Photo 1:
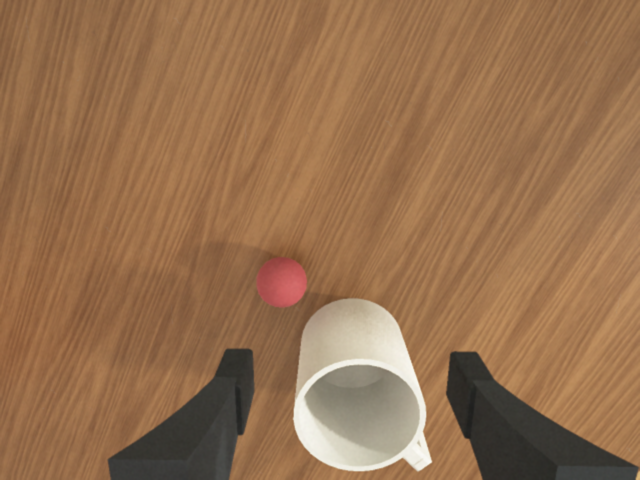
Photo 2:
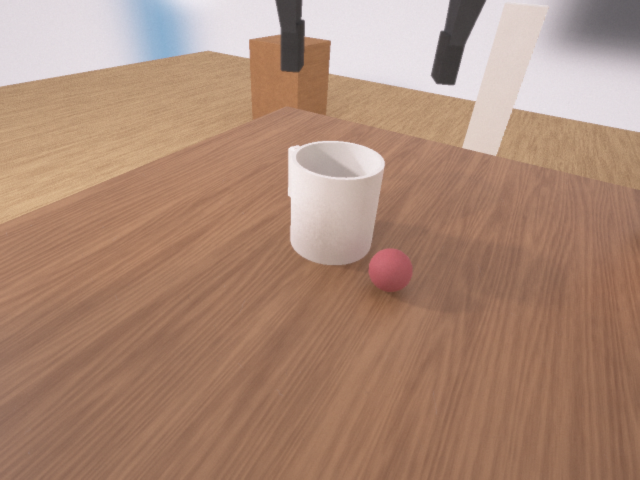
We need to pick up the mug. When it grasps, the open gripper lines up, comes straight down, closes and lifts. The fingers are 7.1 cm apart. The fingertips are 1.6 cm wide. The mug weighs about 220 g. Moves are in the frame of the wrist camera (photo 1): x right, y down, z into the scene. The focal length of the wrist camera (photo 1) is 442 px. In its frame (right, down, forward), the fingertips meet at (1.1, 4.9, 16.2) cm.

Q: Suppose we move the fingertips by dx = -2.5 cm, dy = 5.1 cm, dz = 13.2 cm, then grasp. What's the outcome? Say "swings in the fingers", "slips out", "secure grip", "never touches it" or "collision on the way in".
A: secure grip

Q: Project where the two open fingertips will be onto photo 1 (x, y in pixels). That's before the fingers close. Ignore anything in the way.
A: (246, 388) and (352, 389)

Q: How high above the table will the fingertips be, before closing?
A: 6.3 cm
